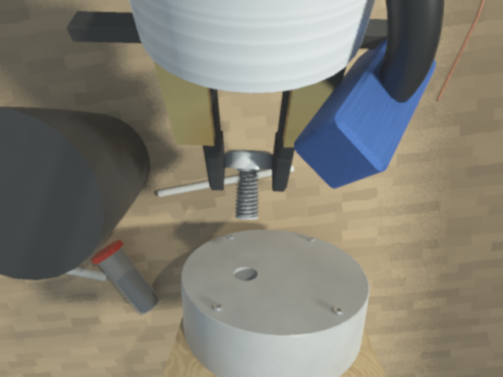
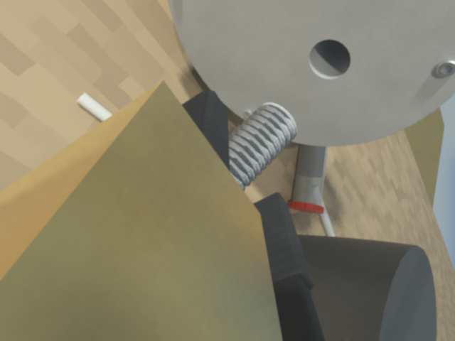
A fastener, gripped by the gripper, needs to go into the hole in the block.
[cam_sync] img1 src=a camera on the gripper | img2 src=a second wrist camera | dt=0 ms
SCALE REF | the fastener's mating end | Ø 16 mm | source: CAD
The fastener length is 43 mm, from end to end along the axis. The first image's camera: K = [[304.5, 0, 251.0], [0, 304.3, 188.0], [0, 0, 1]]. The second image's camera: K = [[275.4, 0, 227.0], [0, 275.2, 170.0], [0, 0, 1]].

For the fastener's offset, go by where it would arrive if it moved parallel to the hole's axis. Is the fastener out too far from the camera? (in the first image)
Yes
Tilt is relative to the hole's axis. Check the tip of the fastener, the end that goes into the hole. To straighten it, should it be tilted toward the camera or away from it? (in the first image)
Away from it
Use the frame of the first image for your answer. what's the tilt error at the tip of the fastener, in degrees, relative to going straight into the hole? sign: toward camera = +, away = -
+13°
